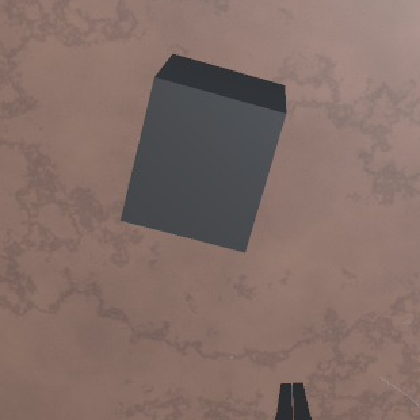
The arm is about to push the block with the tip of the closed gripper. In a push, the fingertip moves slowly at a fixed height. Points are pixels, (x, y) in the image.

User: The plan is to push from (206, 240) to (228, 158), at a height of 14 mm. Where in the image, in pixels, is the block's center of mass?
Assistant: (207, 148)

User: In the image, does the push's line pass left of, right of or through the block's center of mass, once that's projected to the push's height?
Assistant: Right of it

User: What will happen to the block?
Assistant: It slides, and turns counterclockwise by about 20° (seen from above).
